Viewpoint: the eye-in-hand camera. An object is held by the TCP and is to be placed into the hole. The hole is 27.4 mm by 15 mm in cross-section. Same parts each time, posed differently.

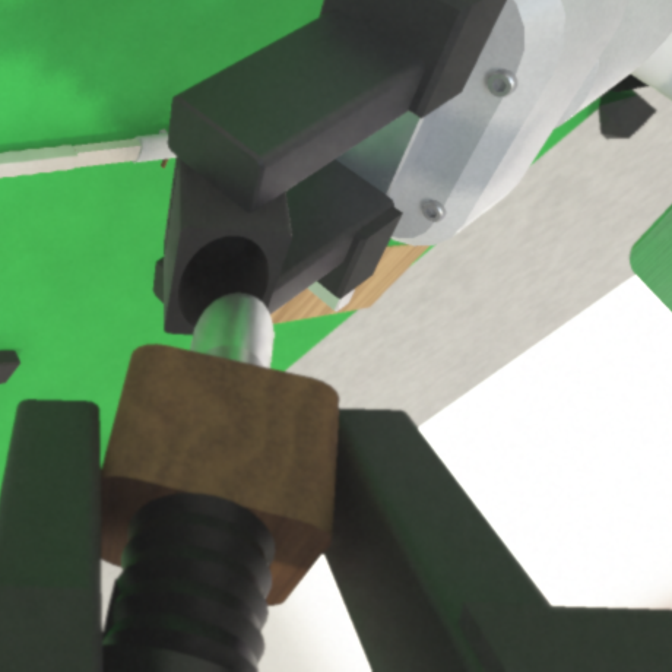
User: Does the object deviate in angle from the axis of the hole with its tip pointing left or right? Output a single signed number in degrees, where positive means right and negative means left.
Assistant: 11
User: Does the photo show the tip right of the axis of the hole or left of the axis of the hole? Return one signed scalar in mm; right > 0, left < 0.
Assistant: 1.2
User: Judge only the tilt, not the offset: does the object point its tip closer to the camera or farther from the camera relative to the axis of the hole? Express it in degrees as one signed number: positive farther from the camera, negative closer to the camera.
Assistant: 2
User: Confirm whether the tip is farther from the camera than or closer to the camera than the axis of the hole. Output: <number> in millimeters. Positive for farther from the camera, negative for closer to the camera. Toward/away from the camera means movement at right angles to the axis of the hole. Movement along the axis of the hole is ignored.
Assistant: 2.6
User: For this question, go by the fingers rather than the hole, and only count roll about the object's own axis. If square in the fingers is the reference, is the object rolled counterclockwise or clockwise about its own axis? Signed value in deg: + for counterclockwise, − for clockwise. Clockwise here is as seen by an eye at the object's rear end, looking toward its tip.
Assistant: 0
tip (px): (232, 337)

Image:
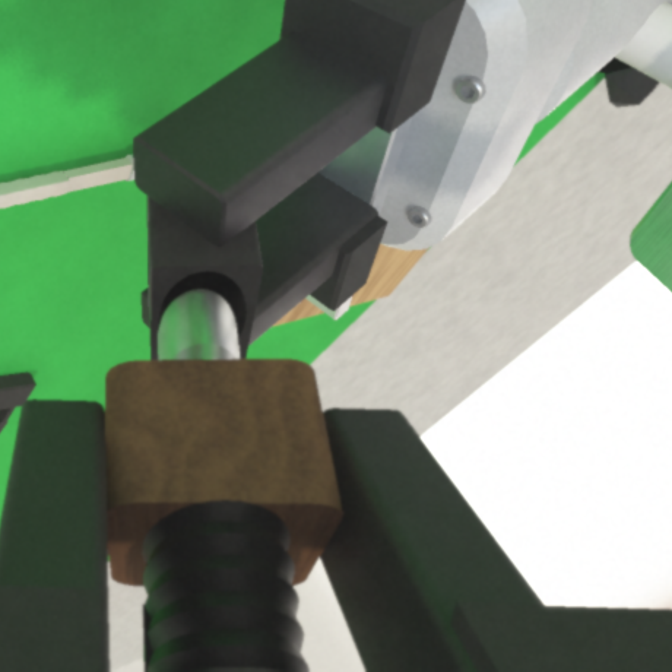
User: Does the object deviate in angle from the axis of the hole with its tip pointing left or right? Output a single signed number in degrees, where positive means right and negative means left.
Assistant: 0
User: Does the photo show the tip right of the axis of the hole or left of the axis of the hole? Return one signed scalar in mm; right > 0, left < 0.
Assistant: -1.2
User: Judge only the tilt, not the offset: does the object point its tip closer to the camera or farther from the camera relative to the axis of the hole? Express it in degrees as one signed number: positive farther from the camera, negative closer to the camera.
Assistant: 0
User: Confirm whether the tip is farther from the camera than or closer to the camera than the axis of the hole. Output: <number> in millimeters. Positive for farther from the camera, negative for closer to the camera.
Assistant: -1.6
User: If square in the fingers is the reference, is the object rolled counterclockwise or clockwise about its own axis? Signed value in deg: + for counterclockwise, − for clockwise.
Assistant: 4
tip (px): (195, 332)

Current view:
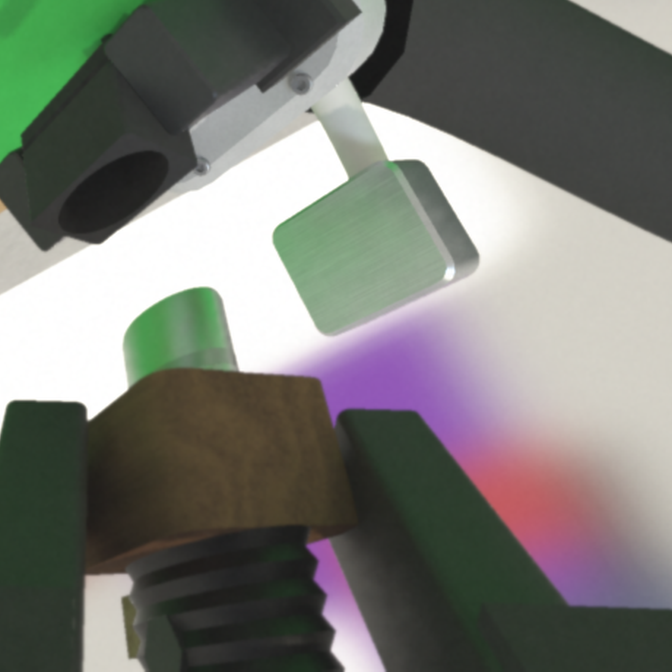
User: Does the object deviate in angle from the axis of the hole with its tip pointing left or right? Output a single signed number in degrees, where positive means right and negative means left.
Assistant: 2
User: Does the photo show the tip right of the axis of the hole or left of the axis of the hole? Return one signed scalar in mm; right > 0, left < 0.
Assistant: 5.5
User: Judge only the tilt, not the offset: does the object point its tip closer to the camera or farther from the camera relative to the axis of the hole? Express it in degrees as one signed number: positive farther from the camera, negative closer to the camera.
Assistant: -1
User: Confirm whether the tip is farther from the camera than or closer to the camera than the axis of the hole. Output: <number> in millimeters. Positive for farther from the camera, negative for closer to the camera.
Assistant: -1.4
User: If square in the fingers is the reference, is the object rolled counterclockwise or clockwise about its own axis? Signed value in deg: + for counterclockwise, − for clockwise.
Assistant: -24
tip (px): (168, 320)

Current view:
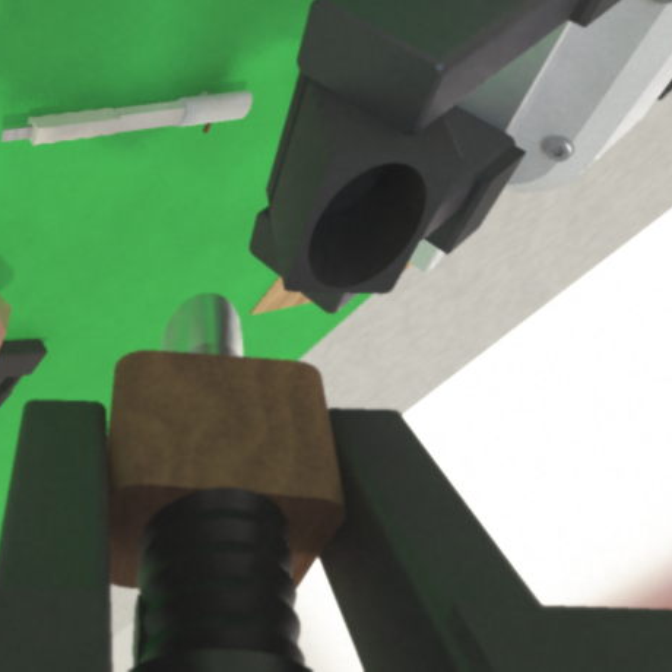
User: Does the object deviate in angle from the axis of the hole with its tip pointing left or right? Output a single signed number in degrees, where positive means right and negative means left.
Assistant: 1
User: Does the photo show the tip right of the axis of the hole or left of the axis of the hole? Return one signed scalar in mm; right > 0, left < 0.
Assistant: -27.6
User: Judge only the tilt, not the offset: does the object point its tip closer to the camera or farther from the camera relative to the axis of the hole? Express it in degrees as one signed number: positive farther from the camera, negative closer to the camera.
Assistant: 5
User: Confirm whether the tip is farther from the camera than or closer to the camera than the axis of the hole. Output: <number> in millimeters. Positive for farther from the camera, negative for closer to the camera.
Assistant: 16.5
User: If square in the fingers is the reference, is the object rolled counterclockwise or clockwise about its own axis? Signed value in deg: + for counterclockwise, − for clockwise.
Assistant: -1
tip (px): (200, 338)

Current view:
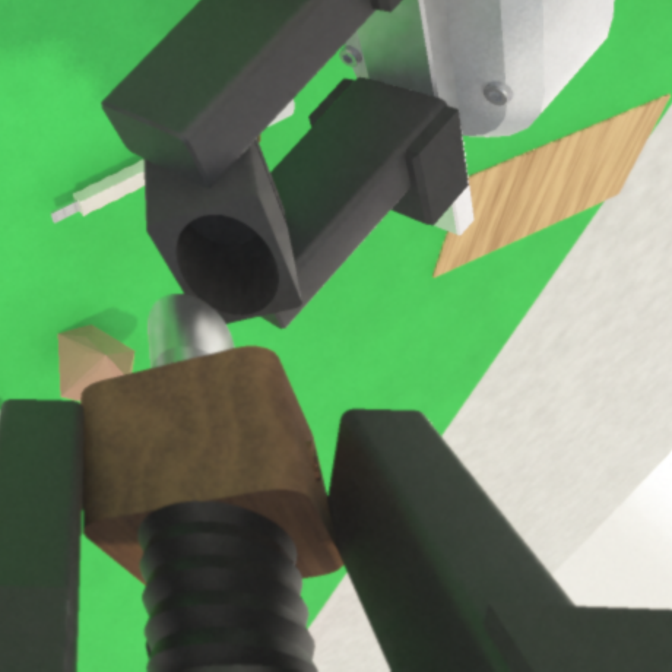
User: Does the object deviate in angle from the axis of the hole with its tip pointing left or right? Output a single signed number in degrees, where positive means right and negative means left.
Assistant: -3
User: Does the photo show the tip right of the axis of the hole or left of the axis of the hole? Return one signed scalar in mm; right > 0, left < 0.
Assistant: -7.2
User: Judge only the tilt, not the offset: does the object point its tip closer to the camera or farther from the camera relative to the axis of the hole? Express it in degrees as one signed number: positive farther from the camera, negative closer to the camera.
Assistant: 1
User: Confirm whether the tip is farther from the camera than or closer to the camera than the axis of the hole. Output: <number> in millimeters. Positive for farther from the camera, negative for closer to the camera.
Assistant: 9.7
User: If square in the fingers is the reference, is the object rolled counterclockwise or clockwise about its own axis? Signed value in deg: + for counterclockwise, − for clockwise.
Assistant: 25
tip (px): (191, 334)

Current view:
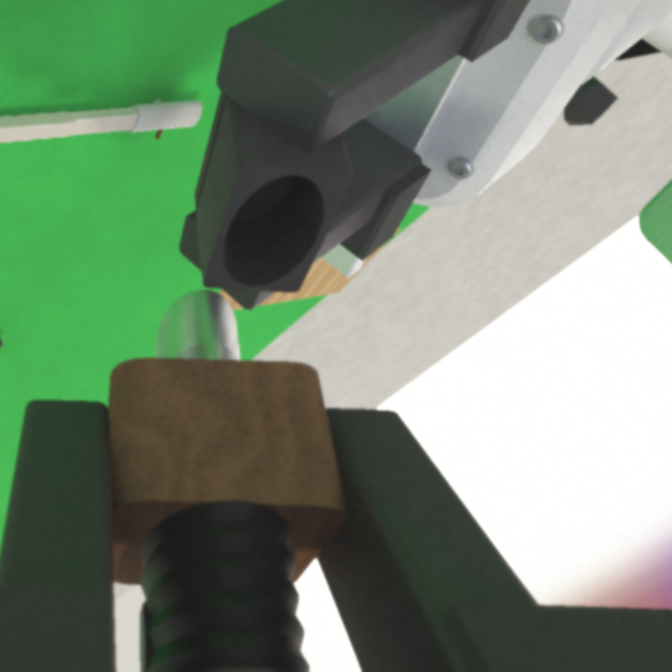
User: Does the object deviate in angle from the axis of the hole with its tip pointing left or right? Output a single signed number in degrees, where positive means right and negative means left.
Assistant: 0
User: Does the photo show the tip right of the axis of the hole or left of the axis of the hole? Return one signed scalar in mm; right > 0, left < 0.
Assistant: -14.5
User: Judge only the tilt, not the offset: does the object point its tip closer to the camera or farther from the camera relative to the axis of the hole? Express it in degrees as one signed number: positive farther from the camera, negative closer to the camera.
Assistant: 0
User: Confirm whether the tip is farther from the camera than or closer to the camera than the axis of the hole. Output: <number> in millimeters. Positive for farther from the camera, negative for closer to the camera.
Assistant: 9.2
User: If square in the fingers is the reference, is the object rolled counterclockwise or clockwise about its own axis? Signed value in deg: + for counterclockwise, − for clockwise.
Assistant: 0
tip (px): (194, 332)

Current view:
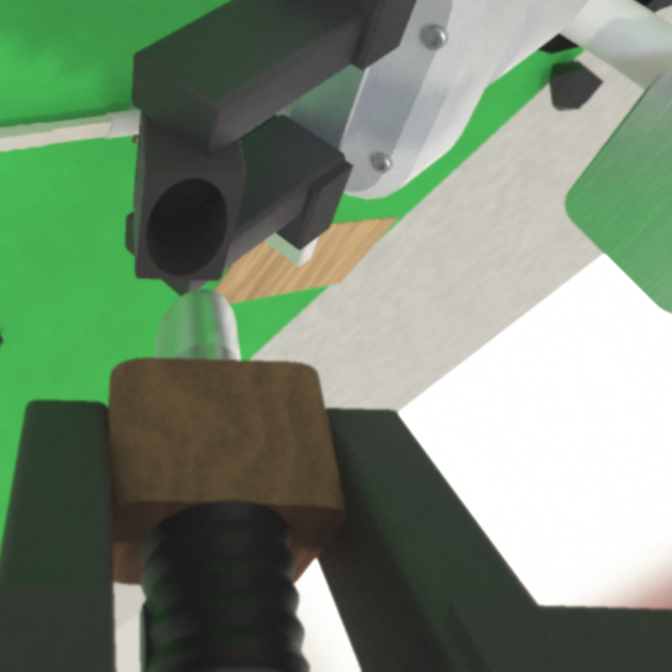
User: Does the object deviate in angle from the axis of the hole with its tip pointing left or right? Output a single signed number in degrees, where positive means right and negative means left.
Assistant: 0
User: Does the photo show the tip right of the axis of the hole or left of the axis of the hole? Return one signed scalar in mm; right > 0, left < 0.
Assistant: 0.0
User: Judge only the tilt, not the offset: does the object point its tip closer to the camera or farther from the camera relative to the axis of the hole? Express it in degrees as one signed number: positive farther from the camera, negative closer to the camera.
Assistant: 0
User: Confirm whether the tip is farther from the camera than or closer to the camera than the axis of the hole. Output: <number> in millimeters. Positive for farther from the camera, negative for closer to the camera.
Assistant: 0.0
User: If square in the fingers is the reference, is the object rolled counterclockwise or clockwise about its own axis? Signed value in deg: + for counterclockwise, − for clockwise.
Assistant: 0
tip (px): (194, 332)

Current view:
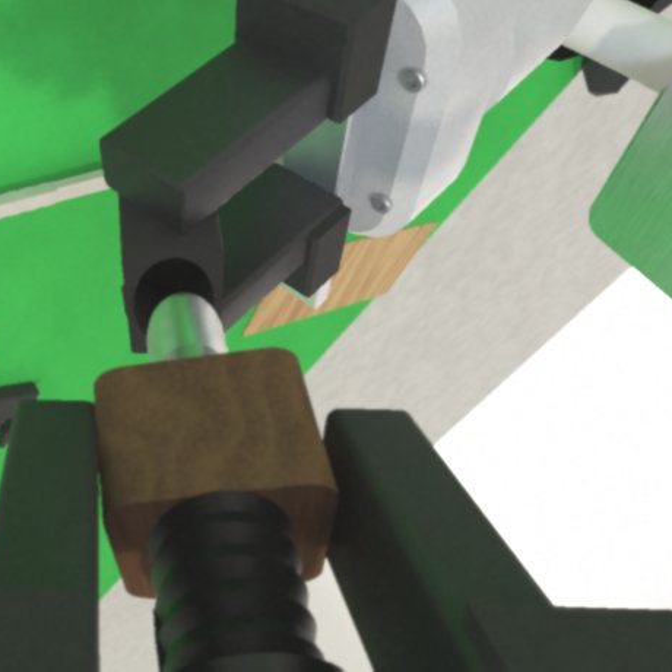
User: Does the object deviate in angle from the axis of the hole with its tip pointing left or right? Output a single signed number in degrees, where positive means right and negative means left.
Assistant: -3
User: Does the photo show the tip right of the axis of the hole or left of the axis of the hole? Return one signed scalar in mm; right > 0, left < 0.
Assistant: 1.3
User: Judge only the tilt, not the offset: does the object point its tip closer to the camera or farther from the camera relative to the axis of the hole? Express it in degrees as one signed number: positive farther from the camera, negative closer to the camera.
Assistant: 2
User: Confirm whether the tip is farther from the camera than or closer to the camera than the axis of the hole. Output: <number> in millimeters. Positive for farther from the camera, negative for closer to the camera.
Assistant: -5.3
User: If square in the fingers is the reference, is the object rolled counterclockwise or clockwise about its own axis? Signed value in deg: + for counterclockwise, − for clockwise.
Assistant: 10
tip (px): (184, 338)
